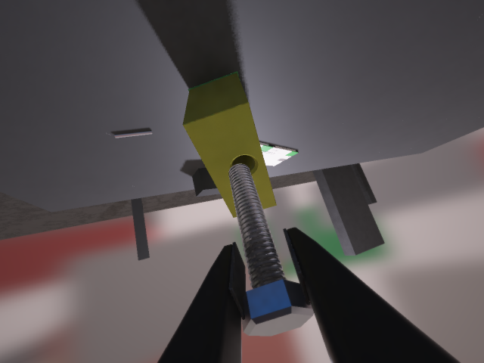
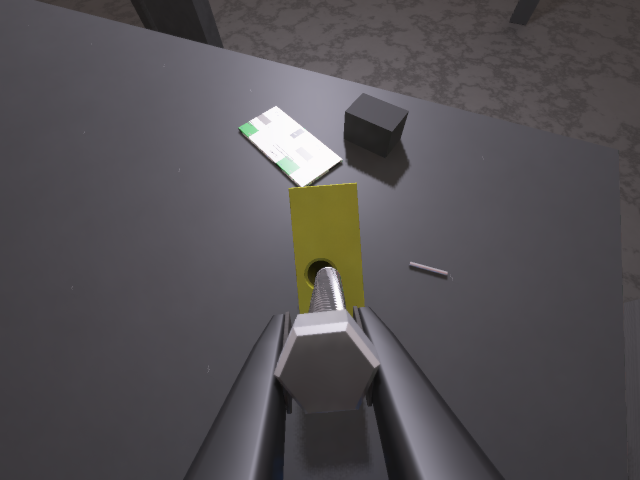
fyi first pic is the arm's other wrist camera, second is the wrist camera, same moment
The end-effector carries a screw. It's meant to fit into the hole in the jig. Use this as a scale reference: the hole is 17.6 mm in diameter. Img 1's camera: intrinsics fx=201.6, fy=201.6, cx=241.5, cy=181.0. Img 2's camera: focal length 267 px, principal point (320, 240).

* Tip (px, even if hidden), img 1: (238, 171)
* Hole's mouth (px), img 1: (244, 166)
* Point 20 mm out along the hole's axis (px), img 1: (248, 184)
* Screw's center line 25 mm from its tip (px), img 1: (245, 195)
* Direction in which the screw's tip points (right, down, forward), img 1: [-0.17, -0.64, 0.75]
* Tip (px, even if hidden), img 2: (328, 279)
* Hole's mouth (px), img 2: (321, 274)
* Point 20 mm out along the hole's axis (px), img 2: (321, 282)
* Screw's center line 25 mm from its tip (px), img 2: (328, 291)
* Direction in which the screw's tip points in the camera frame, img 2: [0.04, -0.11, 0.99]
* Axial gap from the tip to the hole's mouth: 0.007 m
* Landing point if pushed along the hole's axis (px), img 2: (327, 276)
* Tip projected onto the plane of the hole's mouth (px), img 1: (237, 166)
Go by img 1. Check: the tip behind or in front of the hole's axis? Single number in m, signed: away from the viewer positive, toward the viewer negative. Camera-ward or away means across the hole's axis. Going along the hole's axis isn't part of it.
-0.001
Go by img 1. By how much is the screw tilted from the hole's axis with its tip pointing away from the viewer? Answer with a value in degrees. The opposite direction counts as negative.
1
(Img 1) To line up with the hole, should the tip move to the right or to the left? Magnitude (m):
0.004 m right
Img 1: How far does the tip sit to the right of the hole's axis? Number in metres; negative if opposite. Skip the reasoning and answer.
-0.004
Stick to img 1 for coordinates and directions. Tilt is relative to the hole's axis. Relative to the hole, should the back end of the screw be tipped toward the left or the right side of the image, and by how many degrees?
Toward the left side, 3 degrees
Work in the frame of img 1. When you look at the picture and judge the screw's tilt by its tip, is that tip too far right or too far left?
The tip is too far left.
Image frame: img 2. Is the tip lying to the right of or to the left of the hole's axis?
Right
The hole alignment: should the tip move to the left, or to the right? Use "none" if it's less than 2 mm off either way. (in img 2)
Left
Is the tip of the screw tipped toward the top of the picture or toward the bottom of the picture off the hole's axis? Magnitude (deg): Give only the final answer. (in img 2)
1° up
